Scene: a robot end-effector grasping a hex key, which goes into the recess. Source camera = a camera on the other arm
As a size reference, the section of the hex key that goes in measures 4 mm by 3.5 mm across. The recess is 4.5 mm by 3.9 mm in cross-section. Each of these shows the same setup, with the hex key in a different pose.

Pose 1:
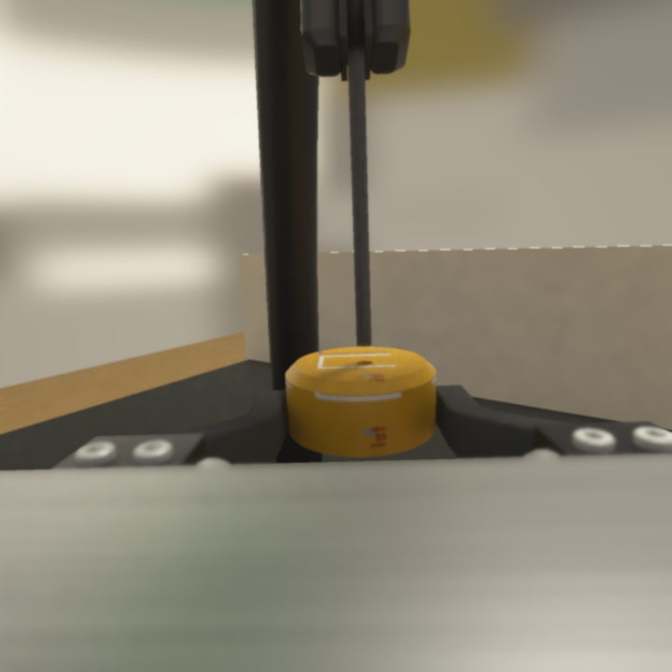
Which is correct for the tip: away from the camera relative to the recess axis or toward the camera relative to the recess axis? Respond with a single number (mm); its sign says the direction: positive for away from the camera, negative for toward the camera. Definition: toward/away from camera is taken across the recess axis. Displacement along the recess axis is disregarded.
0.0
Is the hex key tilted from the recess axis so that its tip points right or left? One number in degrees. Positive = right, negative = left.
0.0
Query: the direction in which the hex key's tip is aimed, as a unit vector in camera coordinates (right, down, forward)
[0.04, 0.98, 0.20]

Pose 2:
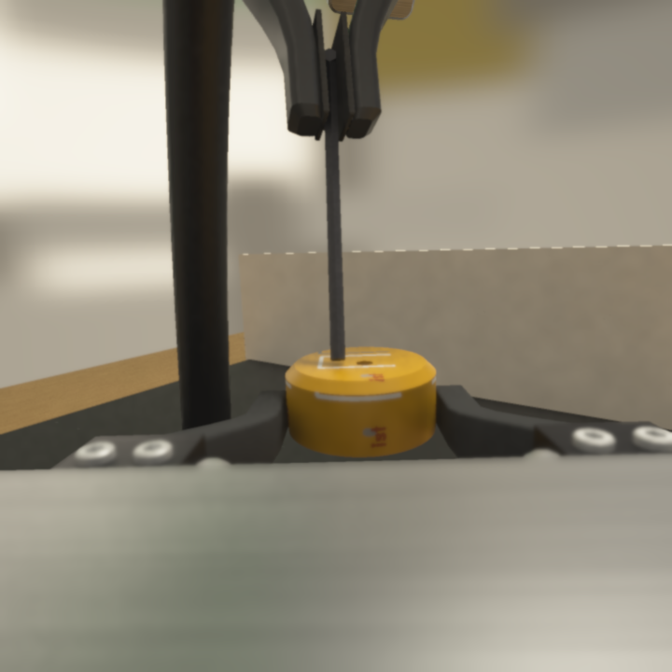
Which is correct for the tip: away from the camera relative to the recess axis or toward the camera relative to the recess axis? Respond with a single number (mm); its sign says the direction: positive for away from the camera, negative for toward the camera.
-0.5
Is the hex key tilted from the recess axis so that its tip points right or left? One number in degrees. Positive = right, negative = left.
0.0
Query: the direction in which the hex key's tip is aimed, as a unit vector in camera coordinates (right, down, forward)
[0.03, 0.98, -0.17]

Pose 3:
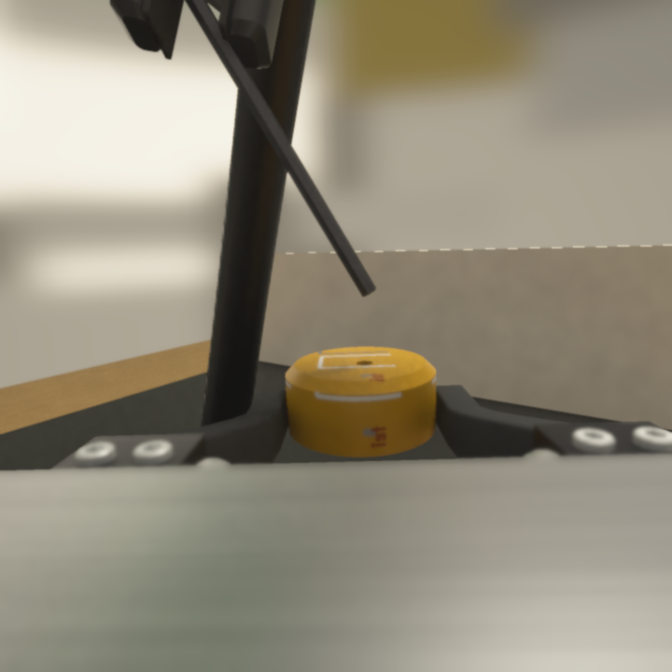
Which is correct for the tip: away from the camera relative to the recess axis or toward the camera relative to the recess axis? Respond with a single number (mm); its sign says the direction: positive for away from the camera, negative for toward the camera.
2.3
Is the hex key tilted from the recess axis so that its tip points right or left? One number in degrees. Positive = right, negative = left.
29.1
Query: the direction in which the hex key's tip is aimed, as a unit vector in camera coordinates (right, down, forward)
[0.52, 0.84, 0.16]

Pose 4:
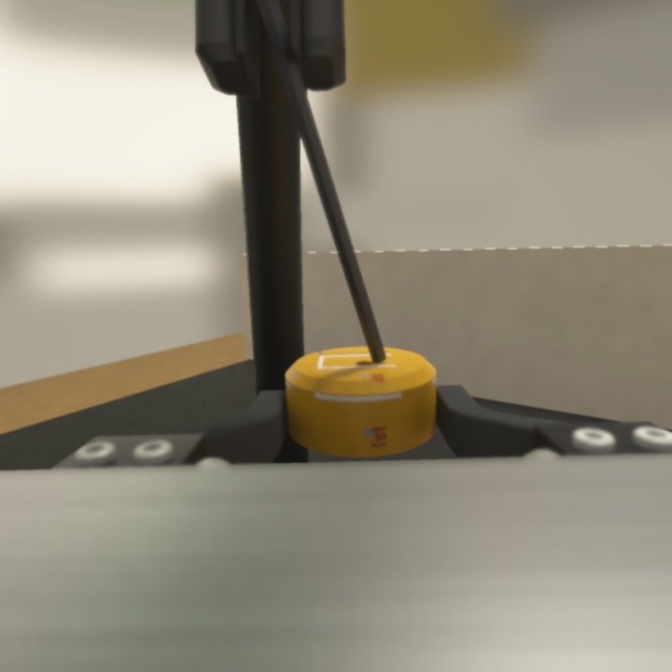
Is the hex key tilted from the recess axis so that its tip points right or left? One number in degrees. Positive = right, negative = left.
14.4
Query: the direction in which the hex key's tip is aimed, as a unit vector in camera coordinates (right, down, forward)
[0.30, 0.87, 0.39]

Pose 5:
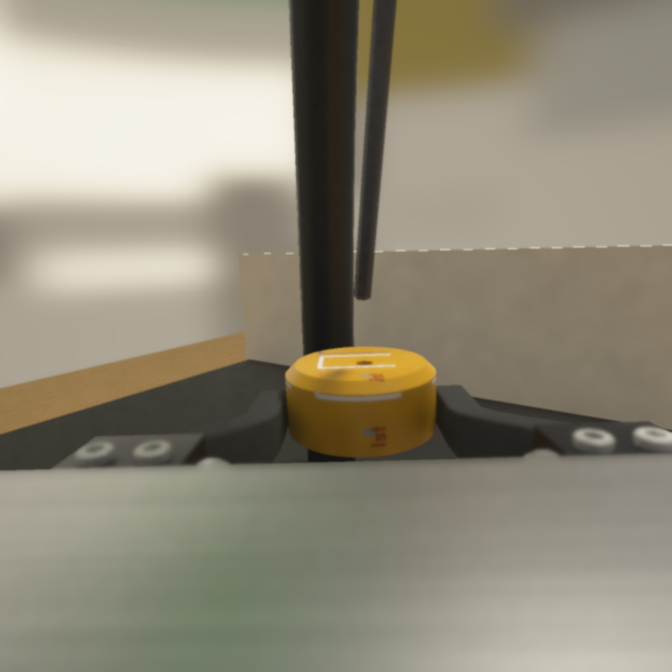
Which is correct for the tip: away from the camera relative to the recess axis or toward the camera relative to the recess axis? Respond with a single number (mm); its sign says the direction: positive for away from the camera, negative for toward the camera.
-1.1
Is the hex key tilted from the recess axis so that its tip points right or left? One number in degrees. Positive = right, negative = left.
-5.6
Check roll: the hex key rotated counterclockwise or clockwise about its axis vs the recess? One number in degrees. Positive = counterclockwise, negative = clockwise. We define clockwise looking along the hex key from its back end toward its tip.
18.4
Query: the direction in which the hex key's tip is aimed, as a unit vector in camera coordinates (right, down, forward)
[-0.04, 0.88, 0.47]

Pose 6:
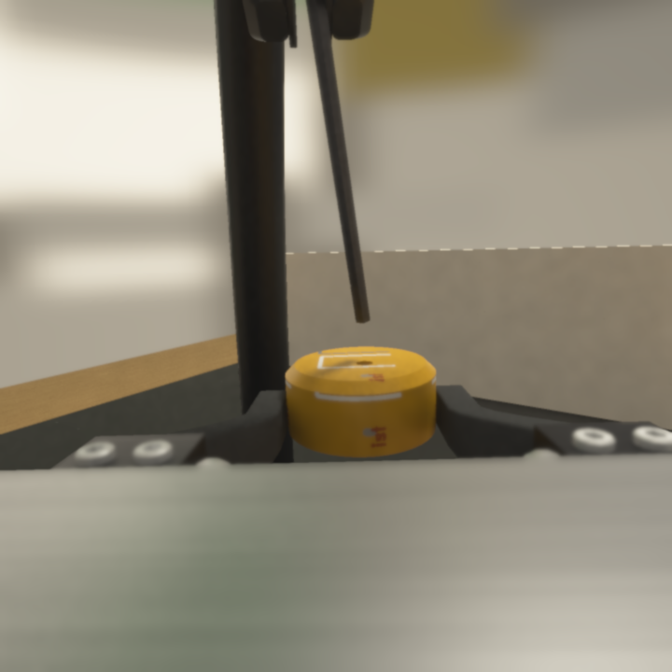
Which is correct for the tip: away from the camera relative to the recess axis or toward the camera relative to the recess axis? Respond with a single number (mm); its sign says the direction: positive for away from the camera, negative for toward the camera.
4.8
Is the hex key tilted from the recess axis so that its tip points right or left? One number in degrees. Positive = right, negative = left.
6.2
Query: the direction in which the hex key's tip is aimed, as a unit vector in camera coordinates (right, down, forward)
[0.16, 0.89, 0.43]

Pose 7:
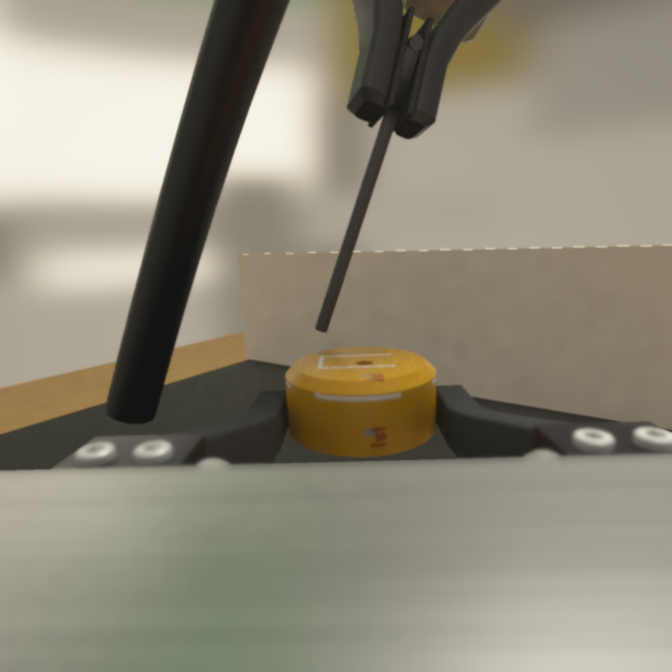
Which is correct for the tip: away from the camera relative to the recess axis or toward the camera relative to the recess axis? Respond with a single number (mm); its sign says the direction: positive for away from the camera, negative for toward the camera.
28.8
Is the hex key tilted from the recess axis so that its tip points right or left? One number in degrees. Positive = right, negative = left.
-20.4
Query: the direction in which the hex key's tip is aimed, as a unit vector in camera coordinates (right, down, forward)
[-0.31, 0.93, 0.20]

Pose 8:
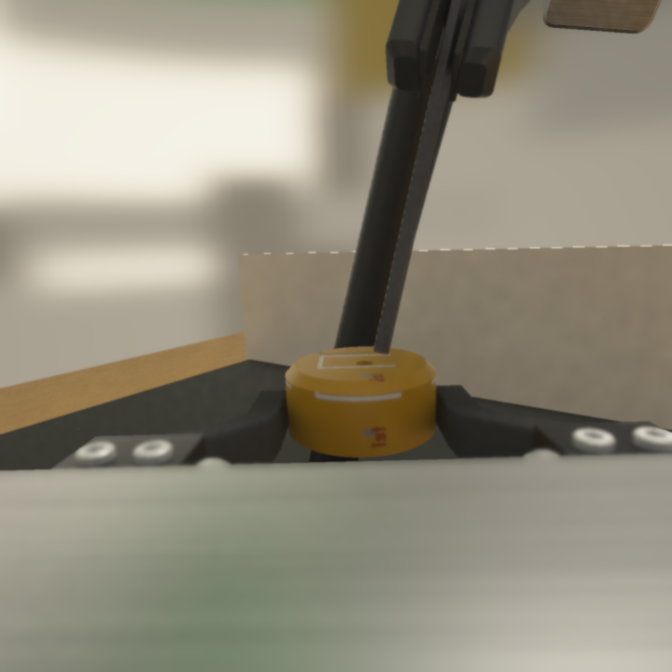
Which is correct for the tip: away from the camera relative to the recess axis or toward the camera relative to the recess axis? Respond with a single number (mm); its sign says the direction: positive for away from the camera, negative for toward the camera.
-2.5
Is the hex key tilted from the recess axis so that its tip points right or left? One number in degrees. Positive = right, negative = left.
-13.8
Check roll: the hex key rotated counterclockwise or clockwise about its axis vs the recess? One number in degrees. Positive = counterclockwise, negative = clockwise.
-0.8
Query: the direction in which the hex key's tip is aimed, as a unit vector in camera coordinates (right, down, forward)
[-0.21, 0.97, 0.11]
